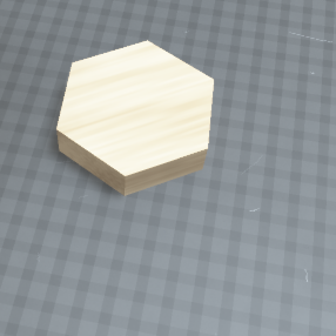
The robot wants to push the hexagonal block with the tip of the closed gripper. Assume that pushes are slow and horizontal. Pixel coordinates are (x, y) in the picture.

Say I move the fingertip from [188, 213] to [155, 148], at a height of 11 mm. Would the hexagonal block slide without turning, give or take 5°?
Yes.
